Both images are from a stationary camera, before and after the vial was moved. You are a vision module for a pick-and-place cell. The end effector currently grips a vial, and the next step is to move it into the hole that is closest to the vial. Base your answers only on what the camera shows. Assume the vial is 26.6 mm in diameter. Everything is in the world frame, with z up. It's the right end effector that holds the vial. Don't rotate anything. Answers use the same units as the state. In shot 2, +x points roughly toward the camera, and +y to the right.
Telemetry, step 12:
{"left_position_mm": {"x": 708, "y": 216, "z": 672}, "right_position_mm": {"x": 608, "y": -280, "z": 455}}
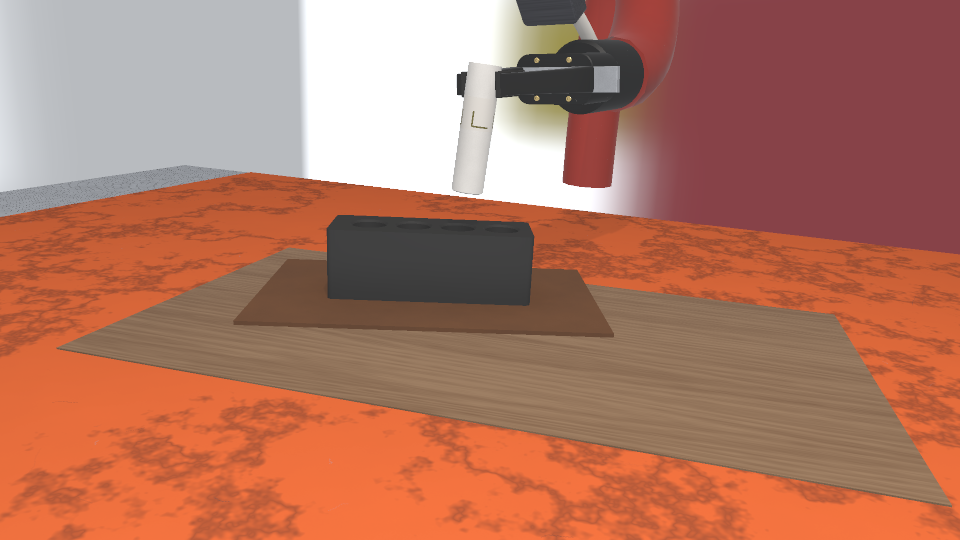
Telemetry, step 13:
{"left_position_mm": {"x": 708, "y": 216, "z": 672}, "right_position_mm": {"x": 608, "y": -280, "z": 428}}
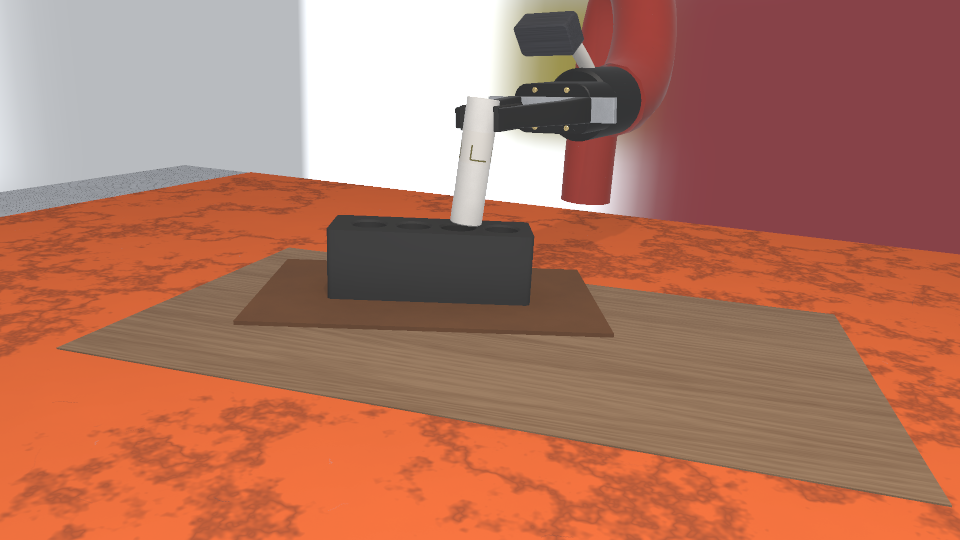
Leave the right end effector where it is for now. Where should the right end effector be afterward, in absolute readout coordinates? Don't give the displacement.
{"x": 608, "y": -280, "z": 428}
